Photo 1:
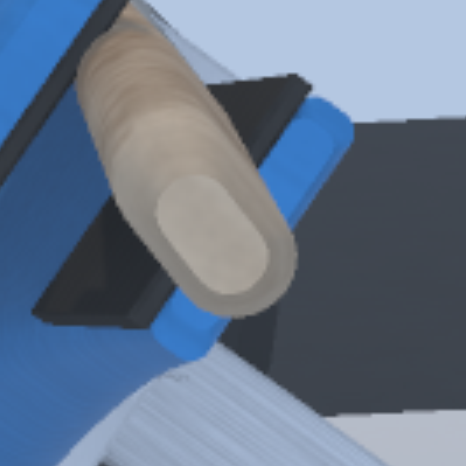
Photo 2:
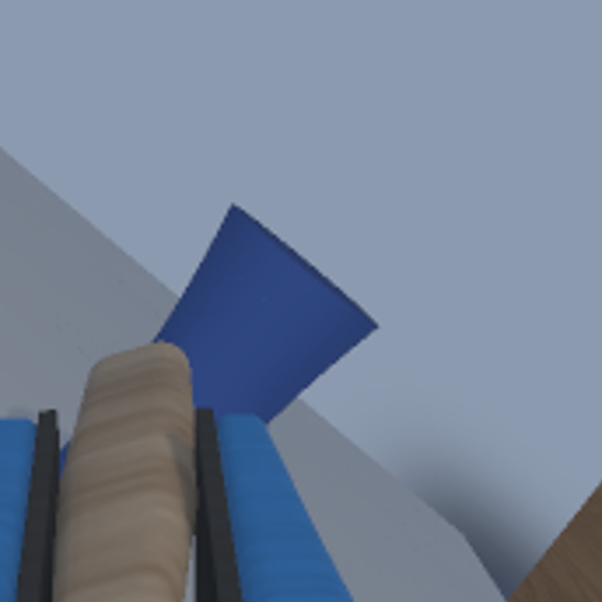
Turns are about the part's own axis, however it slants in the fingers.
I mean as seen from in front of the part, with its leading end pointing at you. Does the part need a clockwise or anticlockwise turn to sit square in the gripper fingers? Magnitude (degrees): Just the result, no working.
15° anticlockwise
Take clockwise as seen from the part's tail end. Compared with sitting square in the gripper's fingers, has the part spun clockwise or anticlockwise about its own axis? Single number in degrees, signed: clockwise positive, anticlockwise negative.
-15
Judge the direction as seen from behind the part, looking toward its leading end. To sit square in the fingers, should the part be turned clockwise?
yes
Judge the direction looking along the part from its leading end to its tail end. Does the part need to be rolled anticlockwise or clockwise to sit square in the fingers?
anticlockwise
